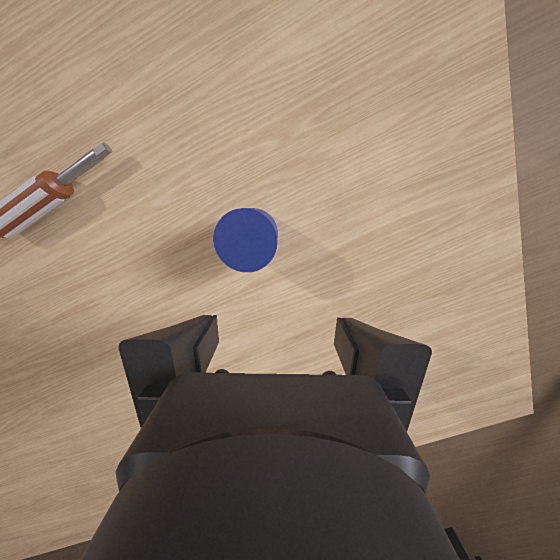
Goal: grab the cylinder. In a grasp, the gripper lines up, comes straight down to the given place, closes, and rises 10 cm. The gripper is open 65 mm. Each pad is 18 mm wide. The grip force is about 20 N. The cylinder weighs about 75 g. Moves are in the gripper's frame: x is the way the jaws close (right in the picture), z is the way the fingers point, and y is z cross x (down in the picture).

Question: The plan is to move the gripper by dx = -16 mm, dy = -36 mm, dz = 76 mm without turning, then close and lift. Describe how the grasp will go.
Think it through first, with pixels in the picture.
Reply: Open fingertips: (221, 242) and (298, 243)
Their height above the table: 21 mm
Way in: clear.
The fingers overlap it by 34 mm from their tips.
Width at the pads: 43 mm
Once gripped, the pads press on it head-on.
Weight: about 75 g
Center of mass: (250, 236), 6 mm horizontally from the middle of where it's gripped
The pads can hold that.
Answer: It's held firmly, and lifts cleanly.

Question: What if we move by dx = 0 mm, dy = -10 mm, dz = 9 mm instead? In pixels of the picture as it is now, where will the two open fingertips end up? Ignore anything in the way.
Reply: (221, 305) and (333, 307)

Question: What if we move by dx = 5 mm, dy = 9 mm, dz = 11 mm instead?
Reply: (232, 331) and (337, 333)
